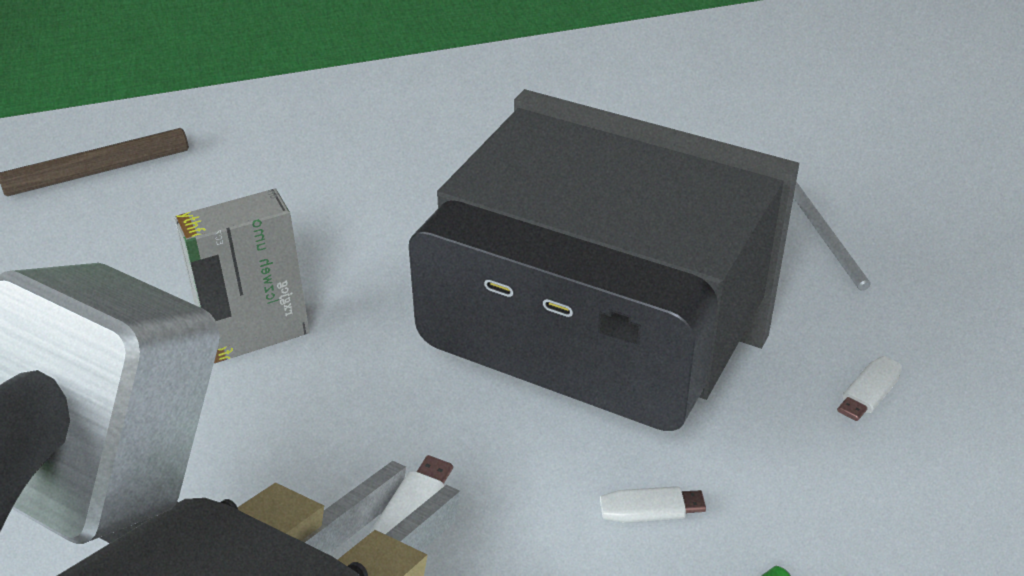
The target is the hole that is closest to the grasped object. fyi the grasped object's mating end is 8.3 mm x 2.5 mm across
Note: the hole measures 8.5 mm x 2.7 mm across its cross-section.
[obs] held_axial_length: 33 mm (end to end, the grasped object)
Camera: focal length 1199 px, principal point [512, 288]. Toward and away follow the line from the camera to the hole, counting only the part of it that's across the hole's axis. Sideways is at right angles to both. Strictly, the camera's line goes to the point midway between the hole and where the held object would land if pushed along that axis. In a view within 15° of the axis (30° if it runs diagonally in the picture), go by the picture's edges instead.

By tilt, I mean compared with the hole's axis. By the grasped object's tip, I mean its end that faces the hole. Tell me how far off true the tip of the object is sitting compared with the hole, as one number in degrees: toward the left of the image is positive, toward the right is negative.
4°
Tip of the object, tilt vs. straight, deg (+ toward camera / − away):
4°
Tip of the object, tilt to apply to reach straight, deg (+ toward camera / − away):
-4°
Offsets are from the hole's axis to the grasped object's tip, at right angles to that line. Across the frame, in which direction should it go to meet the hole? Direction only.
right
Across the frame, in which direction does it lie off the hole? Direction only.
left
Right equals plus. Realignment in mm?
0.6 mm
